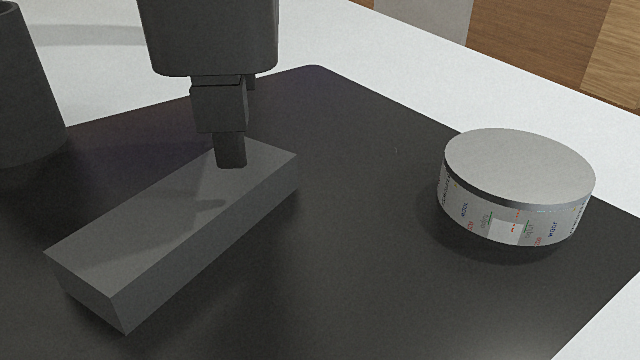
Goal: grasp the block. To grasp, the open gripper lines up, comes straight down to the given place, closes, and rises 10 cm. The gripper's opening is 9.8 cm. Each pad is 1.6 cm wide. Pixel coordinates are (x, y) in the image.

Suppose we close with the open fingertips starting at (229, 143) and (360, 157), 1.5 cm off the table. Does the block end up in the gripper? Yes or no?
No
